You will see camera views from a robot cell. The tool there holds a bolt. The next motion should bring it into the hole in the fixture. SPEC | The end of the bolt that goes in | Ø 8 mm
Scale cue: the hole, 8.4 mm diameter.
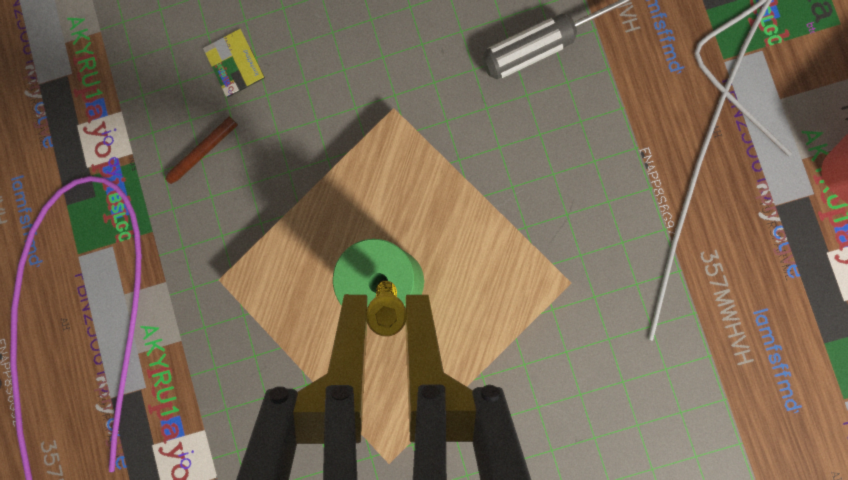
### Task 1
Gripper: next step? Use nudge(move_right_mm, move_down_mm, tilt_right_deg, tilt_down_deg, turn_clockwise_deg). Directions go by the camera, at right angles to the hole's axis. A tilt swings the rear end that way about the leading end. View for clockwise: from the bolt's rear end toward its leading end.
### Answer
nudge(-4.9, -2.9, -7, -9, 0)

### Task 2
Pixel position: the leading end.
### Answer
(386, 290)

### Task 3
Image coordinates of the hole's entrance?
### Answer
(378, 283)

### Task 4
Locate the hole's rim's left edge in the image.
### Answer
(368, 283)

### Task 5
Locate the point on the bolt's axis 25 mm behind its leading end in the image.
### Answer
(386, 301)

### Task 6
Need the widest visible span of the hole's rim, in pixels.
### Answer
20

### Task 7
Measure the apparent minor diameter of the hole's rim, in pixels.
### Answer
20

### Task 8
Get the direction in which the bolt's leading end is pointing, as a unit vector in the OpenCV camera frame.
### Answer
[-0.06, -0.07, 1.00]

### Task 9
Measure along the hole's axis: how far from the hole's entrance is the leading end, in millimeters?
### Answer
Unclear from nearly end-on: about 0 to 17 mm. A side view would settle it.

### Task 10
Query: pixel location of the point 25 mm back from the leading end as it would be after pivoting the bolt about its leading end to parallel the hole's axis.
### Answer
(377, 290)

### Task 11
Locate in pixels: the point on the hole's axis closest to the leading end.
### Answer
(374, 282)

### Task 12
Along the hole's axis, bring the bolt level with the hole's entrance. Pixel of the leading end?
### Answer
(390, 290)
